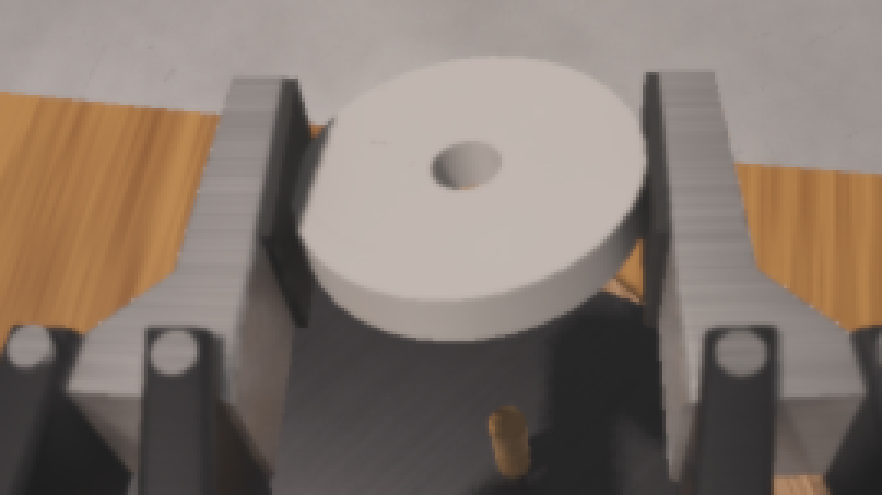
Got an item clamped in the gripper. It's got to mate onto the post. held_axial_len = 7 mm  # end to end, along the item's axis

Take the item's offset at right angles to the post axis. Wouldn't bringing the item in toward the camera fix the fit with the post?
No
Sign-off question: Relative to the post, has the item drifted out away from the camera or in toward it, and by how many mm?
In toward the camera, 2 mm
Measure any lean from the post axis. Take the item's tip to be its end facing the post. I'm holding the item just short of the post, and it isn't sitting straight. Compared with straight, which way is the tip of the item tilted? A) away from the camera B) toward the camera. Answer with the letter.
B
